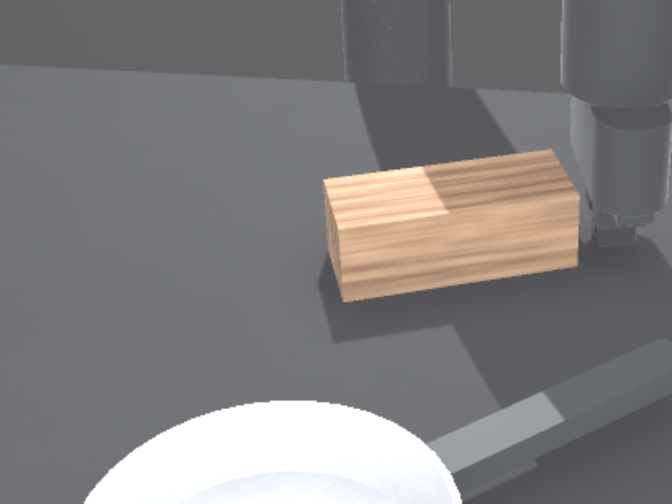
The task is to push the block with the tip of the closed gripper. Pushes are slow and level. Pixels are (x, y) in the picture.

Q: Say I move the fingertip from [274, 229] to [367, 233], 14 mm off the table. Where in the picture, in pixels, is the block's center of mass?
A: [450, 223]

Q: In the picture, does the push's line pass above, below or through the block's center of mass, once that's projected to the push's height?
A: Through it

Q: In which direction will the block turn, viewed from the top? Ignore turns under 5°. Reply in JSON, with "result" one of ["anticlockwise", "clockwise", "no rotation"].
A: {"result": "no rotation"}
